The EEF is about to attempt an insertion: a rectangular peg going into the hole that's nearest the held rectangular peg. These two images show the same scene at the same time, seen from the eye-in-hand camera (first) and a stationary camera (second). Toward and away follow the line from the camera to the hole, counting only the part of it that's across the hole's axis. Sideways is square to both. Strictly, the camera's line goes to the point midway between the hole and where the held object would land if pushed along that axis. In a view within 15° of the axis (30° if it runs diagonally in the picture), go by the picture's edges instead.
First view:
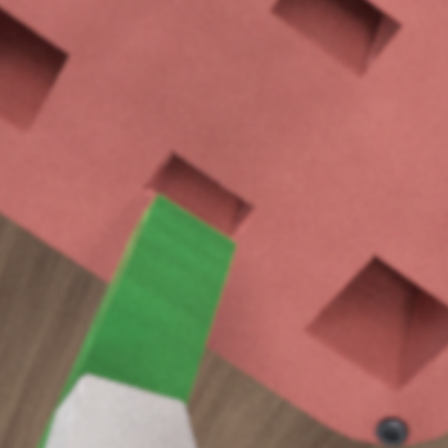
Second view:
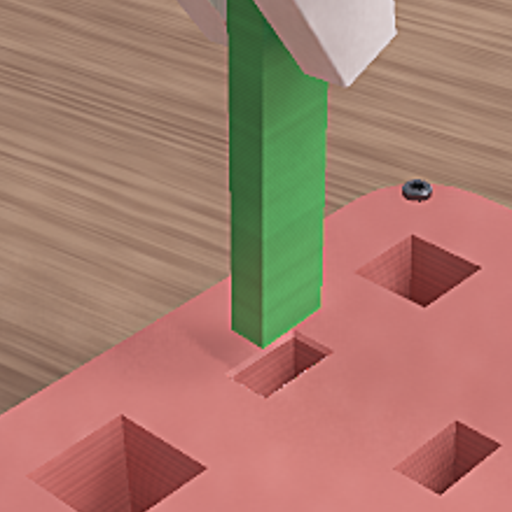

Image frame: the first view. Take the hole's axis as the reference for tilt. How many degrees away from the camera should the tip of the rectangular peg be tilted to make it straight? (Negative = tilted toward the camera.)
-4°
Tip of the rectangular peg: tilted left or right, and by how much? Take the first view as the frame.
Left by 3°
